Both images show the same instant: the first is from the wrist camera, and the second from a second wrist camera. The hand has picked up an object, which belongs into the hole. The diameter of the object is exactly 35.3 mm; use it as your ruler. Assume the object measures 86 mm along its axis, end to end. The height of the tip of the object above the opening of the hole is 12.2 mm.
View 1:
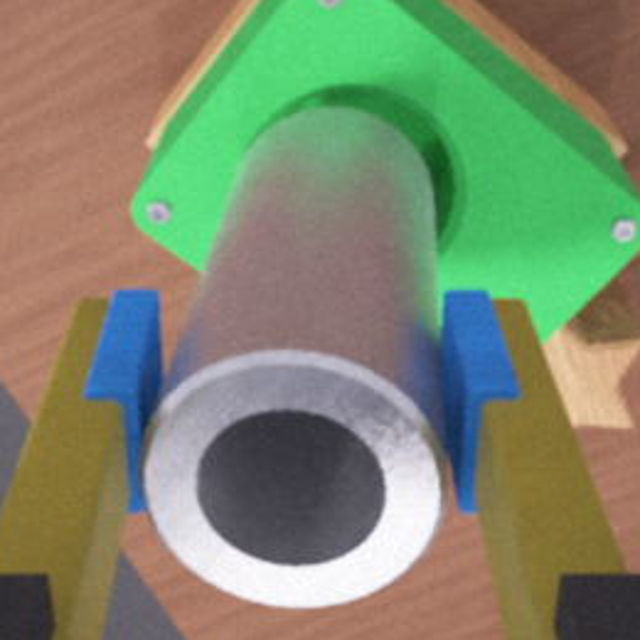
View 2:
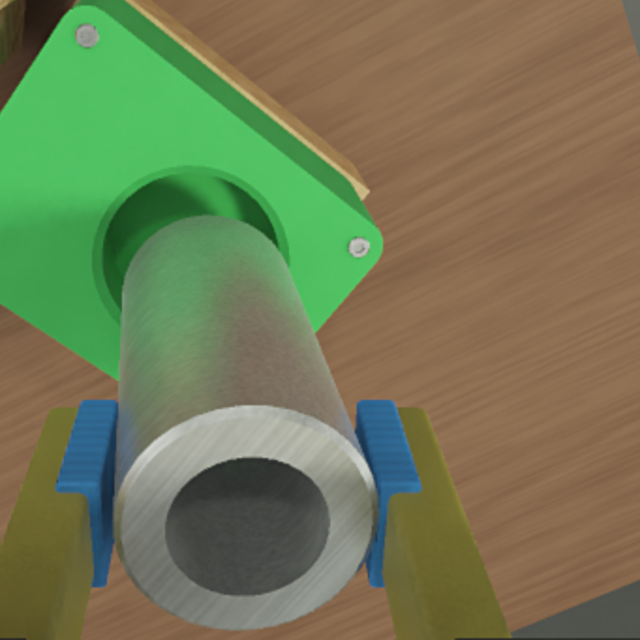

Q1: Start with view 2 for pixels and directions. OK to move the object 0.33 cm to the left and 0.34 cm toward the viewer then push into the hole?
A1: No. Tilt the object's rear end 2° to the left, pivoting on its leading end. Then make that move, and slide it straight in.
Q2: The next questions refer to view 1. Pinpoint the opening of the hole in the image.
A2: (351, 195)
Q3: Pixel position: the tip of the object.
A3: (332, 203)
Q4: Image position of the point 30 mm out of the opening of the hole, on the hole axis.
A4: (351, 263)
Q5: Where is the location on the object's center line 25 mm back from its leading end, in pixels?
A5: (324, 263)
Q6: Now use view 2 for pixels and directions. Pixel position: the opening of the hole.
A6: (191, 264)
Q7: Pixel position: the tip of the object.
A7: (208, 298)
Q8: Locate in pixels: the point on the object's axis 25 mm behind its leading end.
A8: (216, 346)
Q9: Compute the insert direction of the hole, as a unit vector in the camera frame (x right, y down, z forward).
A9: [-0.04, -0.46, 0.88]
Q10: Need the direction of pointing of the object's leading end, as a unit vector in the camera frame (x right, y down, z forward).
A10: [-0.08, -0.46, 0.88]
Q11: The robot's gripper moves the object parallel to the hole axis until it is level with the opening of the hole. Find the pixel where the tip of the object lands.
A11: (207, 279)
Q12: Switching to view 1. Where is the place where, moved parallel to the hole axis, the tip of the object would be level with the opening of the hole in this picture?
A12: (333, 178)
